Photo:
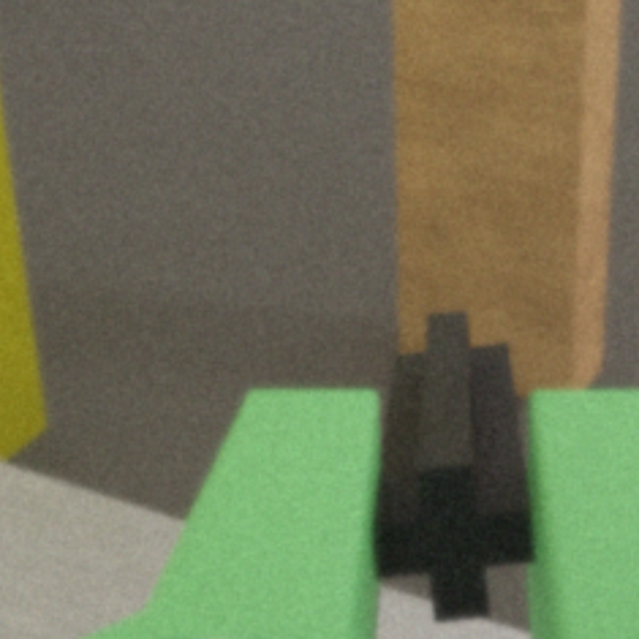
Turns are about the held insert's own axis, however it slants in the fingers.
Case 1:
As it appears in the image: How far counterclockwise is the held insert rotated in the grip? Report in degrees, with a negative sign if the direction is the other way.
6.3
